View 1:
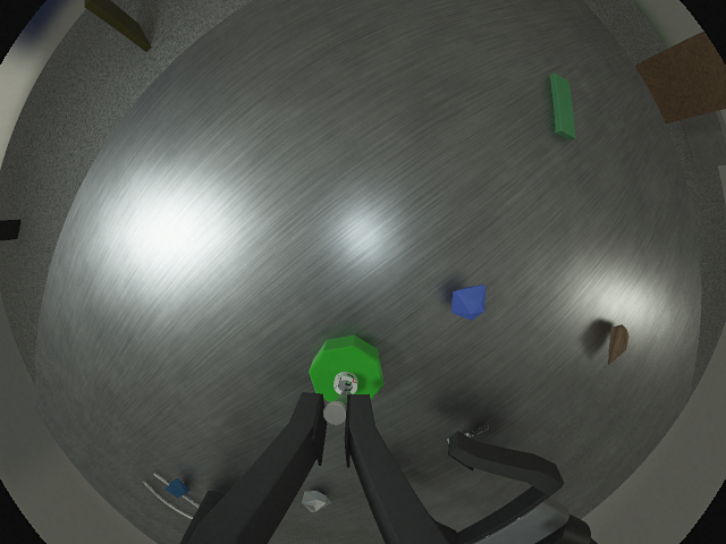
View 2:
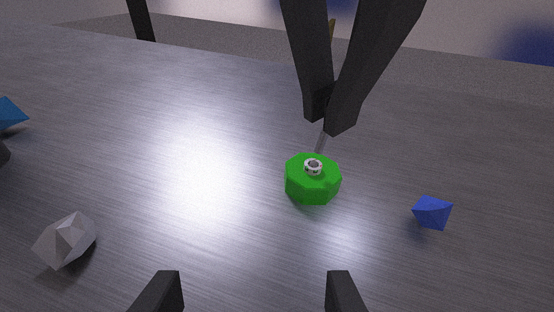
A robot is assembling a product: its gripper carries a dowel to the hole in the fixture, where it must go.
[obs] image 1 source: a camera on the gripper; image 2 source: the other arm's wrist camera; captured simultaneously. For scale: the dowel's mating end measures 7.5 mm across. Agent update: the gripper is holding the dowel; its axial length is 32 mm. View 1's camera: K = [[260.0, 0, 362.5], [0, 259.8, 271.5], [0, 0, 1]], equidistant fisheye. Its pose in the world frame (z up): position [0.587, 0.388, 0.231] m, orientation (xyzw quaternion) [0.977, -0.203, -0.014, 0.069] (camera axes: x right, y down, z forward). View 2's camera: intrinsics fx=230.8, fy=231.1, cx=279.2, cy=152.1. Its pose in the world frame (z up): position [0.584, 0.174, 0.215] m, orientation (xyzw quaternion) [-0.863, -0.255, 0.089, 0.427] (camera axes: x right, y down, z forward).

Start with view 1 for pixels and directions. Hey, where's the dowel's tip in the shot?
(346, 396)
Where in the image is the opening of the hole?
(345, 386)
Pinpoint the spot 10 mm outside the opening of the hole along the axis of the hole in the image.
(344, 395)
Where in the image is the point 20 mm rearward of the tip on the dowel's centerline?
(339, 407)
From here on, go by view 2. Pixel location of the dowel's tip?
(317, 152)
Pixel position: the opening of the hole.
(313, 163)
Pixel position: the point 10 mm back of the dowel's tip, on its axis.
(322, 140)
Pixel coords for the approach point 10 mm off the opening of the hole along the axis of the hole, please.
(315, 154)
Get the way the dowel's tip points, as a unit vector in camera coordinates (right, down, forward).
[-0.28, 0.89, 0.35]
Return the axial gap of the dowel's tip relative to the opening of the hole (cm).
1.23 cm
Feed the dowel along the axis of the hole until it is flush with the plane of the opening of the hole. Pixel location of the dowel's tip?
(315, 164)
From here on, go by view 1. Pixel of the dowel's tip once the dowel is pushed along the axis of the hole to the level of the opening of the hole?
(347, 385)
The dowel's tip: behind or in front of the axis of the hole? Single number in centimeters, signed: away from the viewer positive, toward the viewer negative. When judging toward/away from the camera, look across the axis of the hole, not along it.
-0.09
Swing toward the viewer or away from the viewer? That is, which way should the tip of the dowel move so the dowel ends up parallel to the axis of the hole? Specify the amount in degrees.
Toward, 20°
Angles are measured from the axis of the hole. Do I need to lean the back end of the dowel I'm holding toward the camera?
No.
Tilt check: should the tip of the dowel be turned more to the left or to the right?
left
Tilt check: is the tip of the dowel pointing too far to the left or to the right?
right
